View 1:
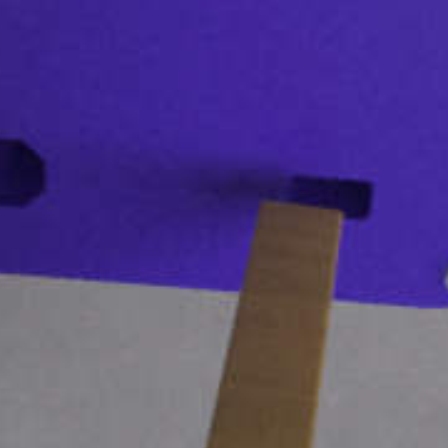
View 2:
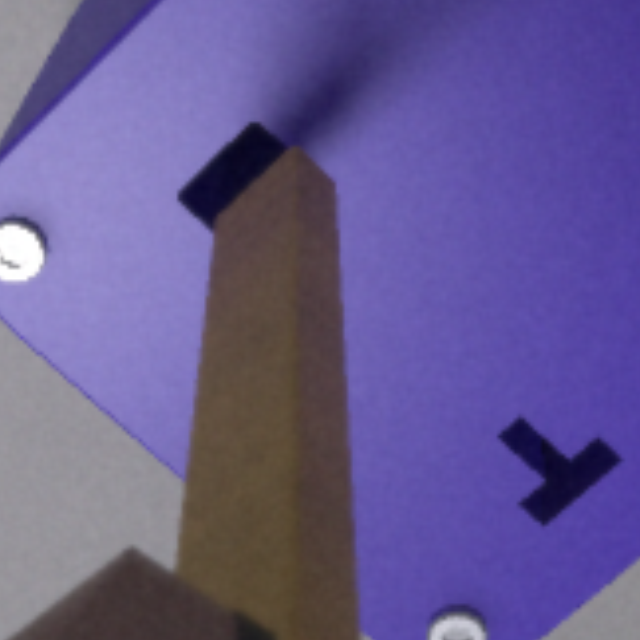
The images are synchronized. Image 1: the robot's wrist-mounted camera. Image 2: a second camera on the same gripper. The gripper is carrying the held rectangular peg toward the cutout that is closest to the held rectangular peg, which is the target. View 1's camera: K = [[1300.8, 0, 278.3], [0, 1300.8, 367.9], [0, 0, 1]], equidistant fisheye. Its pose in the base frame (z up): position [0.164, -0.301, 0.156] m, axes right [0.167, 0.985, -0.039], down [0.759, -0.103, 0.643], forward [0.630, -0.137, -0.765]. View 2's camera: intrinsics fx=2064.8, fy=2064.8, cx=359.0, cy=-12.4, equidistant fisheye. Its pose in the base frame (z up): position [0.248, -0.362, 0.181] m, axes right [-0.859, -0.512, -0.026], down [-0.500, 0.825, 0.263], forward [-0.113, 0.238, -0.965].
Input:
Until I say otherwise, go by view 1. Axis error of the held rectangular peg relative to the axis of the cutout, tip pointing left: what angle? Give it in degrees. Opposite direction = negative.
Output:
-4.0
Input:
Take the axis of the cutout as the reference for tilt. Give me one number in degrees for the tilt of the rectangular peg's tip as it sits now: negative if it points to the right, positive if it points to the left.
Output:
-4.0°
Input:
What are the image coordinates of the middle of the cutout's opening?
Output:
(330, 197)
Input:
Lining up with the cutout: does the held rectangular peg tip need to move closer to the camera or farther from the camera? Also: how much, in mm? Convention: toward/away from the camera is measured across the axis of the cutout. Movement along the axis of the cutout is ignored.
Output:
1.7 mm farther
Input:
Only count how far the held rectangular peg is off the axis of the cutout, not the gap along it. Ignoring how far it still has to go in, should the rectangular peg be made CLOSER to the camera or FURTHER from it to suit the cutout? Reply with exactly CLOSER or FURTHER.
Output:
FURTHER
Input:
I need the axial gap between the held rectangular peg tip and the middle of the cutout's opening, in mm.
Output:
7.3
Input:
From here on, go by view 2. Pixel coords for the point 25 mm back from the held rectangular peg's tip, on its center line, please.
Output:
(270, 349)
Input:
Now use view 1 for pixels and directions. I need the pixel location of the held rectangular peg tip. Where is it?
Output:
(299, 223)
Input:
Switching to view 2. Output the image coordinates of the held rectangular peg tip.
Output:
(275, 203)
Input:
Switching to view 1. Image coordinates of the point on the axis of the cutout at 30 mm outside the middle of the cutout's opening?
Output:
(327, 397)
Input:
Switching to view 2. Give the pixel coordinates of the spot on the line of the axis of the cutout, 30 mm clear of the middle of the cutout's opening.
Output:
(194, 366)
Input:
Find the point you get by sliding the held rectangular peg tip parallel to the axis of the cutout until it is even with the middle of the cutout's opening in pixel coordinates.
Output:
(282, 165)
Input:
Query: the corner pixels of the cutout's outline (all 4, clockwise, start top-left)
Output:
(172, 196), (254, 117), (303, 162), (220, 240)
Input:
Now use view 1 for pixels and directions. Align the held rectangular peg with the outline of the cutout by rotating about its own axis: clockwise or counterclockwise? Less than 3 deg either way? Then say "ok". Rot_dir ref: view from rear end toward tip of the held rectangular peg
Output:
ok
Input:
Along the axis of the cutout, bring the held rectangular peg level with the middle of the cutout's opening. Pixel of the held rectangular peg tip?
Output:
(301, 182)
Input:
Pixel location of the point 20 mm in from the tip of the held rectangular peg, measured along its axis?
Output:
(276, 356)
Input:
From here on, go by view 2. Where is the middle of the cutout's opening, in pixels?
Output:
(237, 179)
